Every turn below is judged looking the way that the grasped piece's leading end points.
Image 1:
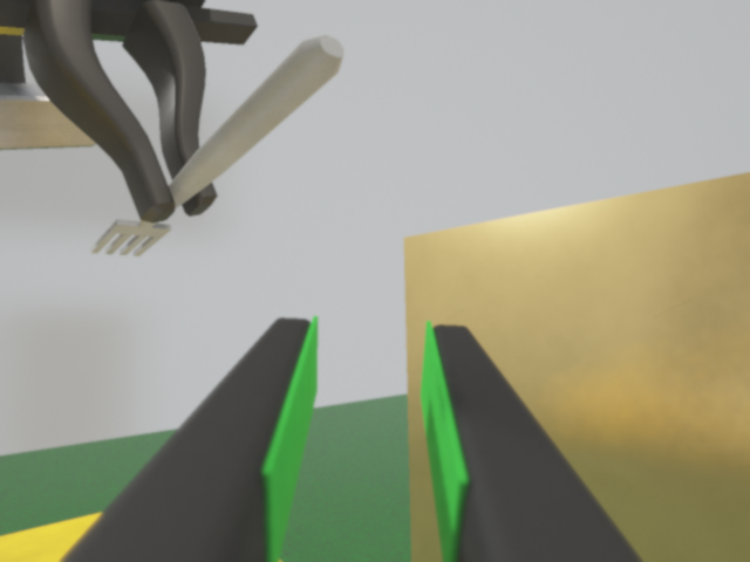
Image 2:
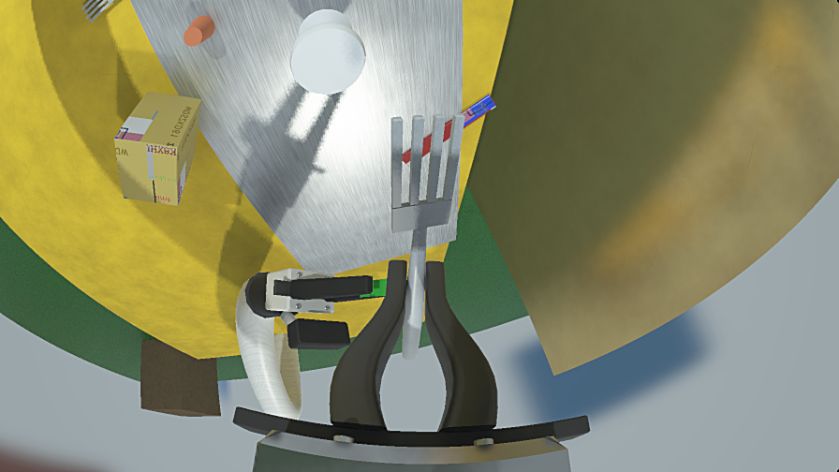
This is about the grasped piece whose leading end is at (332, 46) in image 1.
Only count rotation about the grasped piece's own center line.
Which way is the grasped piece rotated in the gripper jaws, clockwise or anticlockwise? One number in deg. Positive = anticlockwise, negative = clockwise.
17
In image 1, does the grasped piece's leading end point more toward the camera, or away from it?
toward
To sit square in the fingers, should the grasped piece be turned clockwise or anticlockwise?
clockwise
